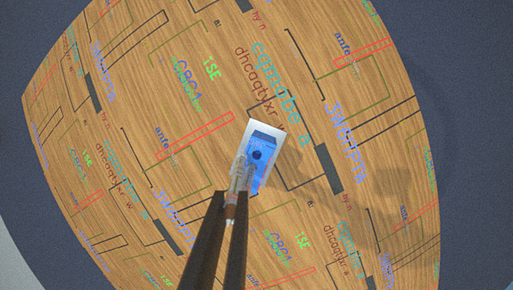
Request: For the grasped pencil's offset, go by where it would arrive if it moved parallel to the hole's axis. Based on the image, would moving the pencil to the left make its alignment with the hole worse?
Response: Yes
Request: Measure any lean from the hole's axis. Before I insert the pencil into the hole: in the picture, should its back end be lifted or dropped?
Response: Lifted
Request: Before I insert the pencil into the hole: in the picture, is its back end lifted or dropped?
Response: Dropped
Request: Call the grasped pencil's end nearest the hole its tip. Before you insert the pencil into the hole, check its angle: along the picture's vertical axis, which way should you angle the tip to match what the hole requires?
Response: Down
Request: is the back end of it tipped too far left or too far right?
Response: right
